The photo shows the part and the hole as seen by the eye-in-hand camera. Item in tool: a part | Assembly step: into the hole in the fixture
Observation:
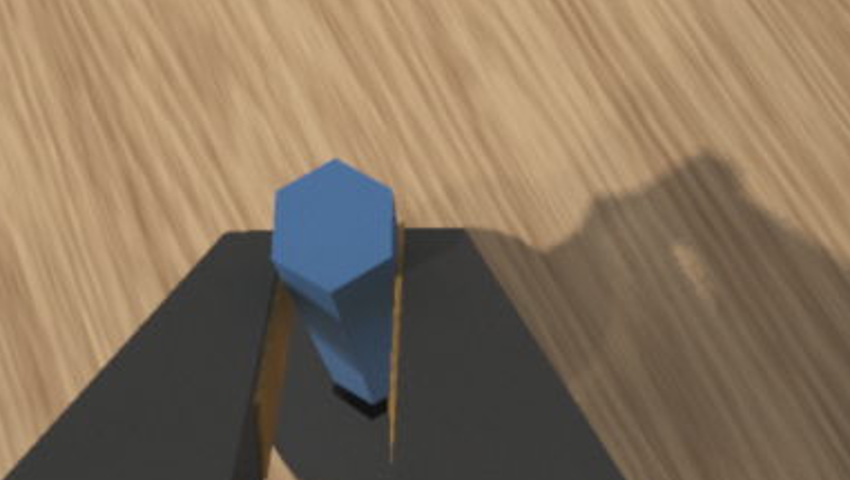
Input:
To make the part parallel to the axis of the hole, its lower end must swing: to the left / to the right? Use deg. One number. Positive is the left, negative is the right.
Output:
+1

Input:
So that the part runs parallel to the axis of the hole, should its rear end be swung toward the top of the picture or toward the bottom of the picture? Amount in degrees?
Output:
up, 2 deg

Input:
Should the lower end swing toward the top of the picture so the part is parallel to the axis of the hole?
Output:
no
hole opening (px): (376, 370)
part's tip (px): (374, 356)
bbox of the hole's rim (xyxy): [333, 324, 418, 417]
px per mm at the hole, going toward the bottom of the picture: 7.4
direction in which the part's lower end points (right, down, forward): [-0.02, 0.48, 0.88]
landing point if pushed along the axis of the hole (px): (377, 369)
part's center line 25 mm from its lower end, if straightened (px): (364, 308)
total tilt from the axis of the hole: 2 deg
